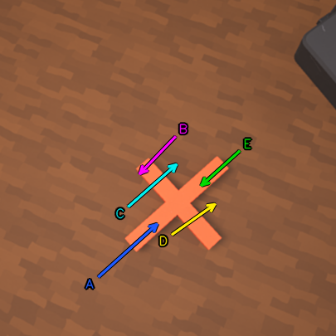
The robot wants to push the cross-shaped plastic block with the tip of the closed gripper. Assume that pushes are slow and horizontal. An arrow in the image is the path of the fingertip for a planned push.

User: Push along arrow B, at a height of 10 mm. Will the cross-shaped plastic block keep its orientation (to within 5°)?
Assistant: No
